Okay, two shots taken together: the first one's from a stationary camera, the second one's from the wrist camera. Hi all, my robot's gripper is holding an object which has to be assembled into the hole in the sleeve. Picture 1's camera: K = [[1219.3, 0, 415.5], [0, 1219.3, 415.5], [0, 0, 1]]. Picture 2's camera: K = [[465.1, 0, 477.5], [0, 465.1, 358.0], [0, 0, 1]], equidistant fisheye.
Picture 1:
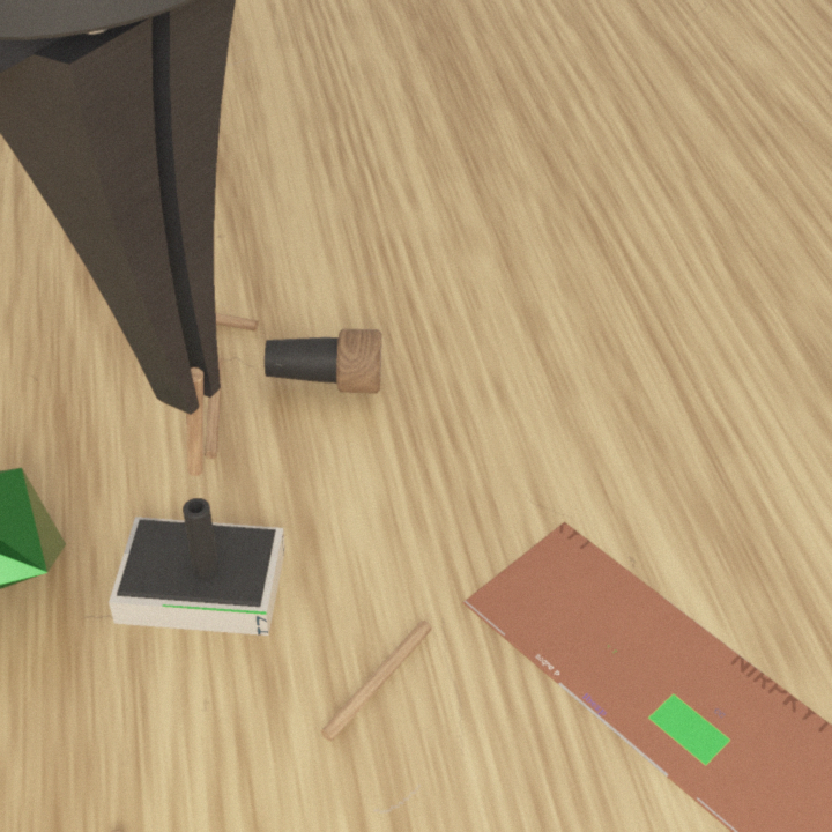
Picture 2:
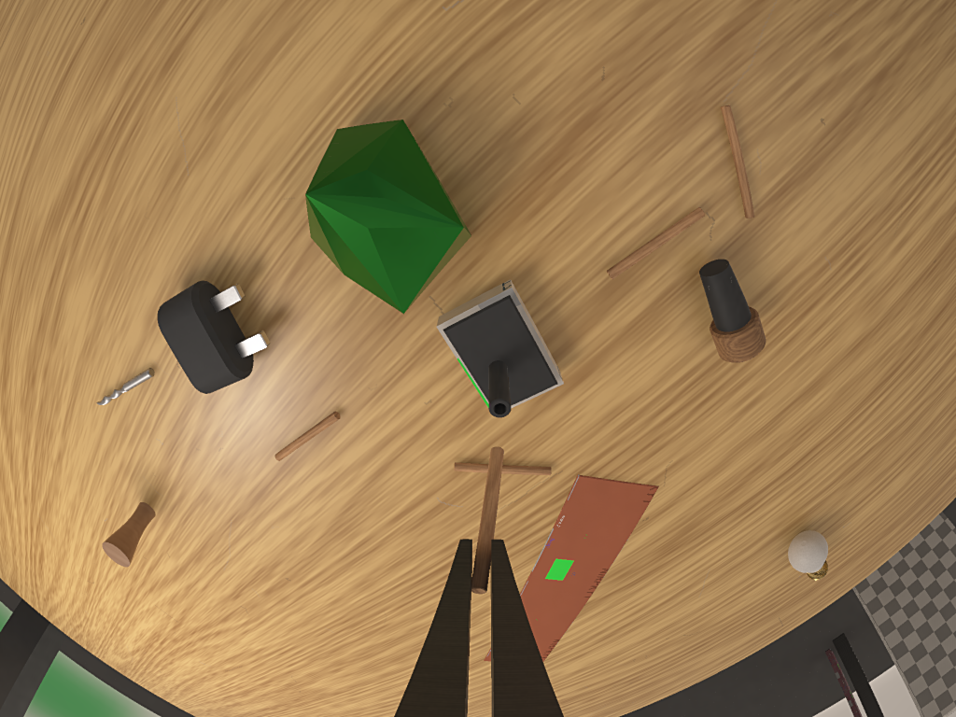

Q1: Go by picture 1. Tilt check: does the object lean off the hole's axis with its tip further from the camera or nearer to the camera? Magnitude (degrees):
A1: Further, 13.8°
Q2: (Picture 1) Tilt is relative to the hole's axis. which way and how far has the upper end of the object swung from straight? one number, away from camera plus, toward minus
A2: -13.8°
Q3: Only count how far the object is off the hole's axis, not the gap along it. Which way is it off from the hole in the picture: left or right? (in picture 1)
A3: Right
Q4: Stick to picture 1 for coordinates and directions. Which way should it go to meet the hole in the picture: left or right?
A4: Left
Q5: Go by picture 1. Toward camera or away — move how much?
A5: 3 mm away from the camera.
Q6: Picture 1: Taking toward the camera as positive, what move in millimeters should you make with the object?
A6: -3 mm
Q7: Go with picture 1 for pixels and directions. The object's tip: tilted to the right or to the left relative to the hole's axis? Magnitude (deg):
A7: Left, 4.0°
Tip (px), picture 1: (195, 469)
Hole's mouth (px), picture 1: (196, 507)
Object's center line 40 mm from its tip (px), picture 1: (194, 386)
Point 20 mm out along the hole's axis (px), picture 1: (188, 457)
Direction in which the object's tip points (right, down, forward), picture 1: [-0.15, 0.52, 0.84]
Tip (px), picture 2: (497, 450)
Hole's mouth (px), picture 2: (500, 409)
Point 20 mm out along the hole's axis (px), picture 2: (501, 445)
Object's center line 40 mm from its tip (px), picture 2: (481, 571)
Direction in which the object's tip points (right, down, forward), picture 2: [0.13, -0.63, 0.77]
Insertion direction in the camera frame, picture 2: [0.01, -0.44, 0.90]
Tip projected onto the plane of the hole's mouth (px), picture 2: (496, 416)
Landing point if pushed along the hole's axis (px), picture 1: (202, 514)
